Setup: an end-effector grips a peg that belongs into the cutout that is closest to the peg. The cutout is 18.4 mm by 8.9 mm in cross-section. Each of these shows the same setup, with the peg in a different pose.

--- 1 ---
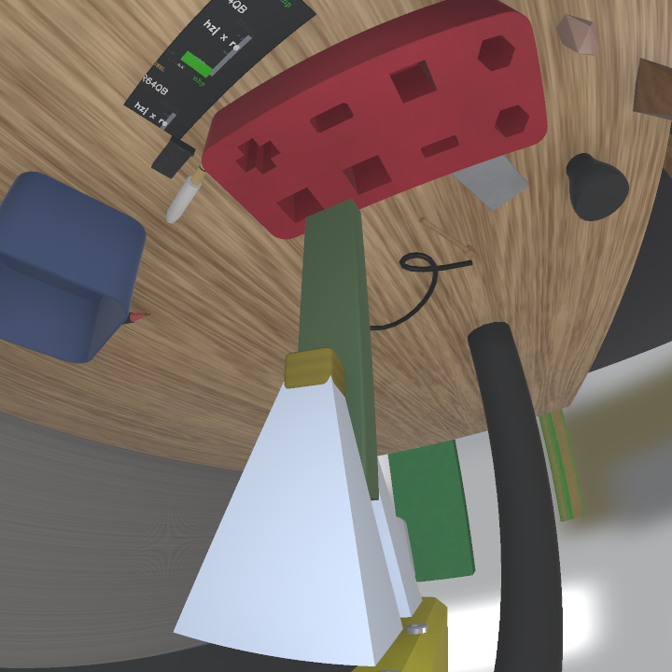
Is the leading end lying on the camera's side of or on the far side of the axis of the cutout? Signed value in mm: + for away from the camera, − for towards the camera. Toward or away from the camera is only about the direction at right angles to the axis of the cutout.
-5
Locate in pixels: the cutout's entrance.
(331, 117)
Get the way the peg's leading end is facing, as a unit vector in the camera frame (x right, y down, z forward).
[0.00, -0.84, 0.54]

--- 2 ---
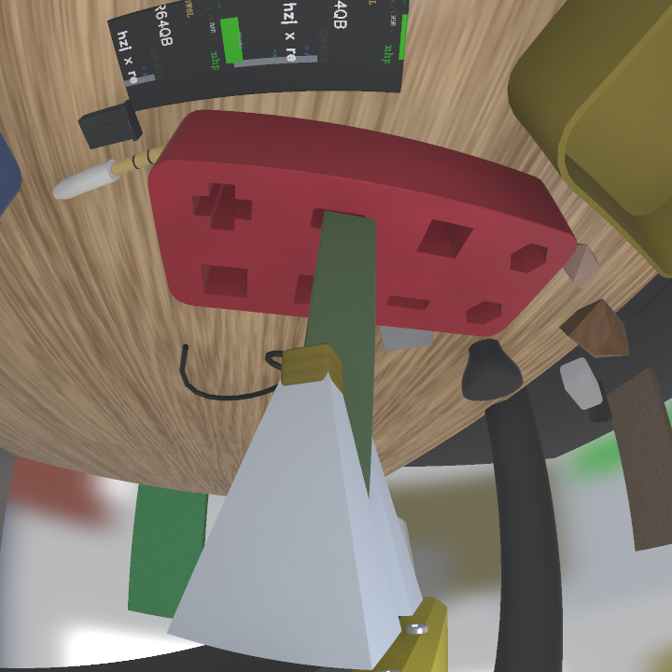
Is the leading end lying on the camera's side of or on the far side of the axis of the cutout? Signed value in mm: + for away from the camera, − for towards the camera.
-6
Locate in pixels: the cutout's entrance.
(338, 221)
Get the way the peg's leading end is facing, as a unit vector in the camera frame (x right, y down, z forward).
[0.08, -0.82, 0.57]
